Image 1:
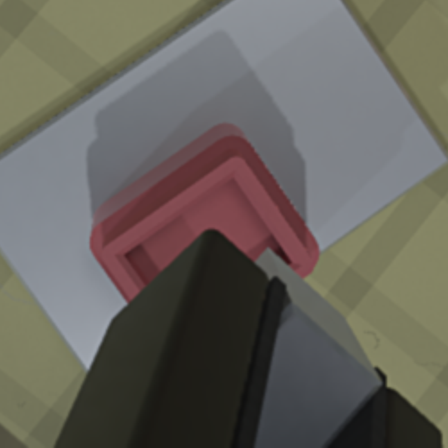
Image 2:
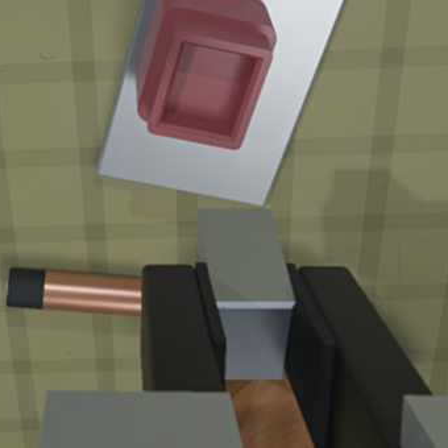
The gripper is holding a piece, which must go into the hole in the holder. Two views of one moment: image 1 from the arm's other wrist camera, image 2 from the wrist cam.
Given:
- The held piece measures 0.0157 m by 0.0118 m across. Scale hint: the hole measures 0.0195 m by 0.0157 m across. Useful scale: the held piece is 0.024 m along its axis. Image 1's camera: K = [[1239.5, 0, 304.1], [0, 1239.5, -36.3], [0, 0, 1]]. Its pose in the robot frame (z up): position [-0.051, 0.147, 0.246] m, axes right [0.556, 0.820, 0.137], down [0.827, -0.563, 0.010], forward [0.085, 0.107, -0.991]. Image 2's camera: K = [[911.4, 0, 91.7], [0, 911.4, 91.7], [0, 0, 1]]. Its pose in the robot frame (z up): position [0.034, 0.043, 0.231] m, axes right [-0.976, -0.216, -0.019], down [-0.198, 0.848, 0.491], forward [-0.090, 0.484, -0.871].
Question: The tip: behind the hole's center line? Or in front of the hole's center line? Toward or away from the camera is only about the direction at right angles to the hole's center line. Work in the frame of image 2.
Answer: behind
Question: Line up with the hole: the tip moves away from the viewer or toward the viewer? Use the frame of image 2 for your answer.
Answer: toward
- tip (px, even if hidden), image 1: [258, 333]
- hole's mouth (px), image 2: [208, 93]
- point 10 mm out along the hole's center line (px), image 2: [213, 118]
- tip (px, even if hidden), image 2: [230, 242]
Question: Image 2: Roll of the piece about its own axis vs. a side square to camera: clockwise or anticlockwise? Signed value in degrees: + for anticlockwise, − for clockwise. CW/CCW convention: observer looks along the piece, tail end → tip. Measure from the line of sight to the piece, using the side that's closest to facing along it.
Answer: -13
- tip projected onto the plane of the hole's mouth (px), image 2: [207, 109]
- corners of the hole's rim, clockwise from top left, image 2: [185, 45], [258, 60], [231, 138], [161, 124]
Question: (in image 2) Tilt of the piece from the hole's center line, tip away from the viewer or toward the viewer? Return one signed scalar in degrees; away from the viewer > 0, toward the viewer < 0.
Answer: 0
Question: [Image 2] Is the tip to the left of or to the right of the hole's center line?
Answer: left
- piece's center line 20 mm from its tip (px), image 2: [247, 327]
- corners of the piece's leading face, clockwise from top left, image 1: [267, 254], [335, 315], [248, 413], [179, 351]
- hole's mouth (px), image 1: [209, 260]
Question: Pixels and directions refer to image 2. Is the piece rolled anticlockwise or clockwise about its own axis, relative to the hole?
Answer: anticlockwise
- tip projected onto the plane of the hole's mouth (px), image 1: [228, 241]
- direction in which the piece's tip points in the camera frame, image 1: [-0.13, 0.00, 0.99]
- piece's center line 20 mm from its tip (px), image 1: [277, 395]
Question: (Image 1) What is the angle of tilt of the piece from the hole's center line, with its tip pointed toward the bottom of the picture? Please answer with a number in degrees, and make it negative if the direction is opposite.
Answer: 1
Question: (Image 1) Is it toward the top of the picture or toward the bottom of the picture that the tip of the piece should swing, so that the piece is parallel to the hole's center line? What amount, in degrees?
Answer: up, 1°
